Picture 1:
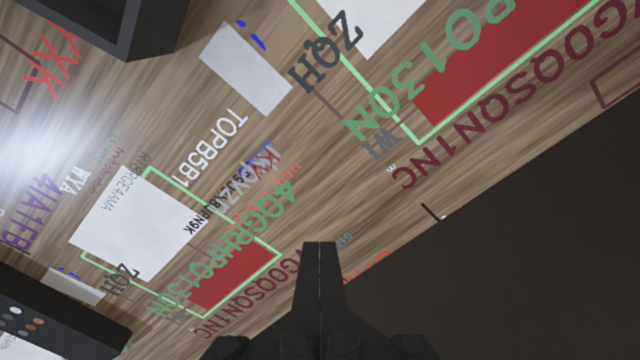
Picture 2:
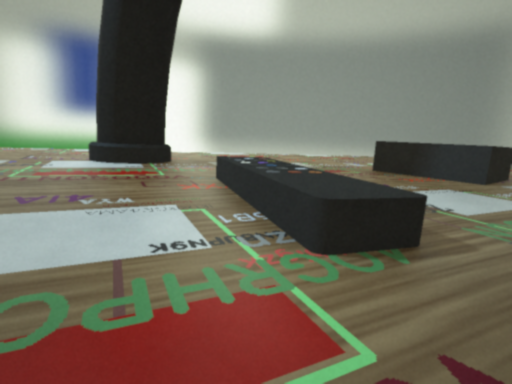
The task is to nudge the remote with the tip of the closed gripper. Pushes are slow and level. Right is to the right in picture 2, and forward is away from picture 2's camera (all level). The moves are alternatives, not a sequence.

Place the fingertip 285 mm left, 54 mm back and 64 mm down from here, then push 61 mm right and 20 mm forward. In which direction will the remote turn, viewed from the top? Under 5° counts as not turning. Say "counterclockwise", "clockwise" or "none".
counterclockwise

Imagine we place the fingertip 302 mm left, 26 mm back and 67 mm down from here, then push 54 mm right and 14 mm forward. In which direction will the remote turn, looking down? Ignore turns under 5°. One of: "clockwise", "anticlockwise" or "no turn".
clockwise

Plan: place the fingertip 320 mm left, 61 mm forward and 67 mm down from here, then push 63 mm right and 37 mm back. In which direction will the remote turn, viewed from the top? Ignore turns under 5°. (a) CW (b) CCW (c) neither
a

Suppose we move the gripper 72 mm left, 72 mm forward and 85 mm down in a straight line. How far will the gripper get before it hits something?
About 115 mm

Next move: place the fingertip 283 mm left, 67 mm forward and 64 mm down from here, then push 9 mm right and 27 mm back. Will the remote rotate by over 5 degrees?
No

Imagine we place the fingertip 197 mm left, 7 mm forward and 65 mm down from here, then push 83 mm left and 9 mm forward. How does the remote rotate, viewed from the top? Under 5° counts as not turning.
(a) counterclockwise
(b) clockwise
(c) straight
a

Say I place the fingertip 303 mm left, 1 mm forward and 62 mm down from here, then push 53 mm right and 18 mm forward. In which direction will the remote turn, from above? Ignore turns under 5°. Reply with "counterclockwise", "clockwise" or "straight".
clockwise

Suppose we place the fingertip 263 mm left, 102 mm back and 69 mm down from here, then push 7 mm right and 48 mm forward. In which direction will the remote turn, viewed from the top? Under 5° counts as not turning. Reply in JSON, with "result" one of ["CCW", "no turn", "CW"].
{"result": "CCW"}

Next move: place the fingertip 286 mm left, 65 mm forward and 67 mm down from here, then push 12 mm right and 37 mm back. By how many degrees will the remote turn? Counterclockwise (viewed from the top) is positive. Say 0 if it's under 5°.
0

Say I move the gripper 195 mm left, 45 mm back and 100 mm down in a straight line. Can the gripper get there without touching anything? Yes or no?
No
